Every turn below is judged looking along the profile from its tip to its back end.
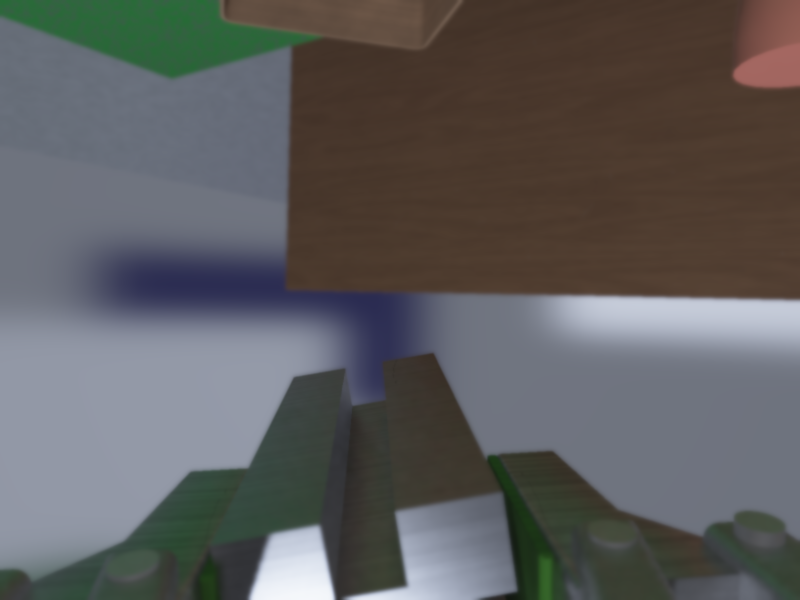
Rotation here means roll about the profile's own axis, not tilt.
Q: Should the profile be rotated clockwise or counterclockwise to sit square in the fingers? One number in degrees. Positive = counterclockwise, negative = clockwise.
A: 7.4
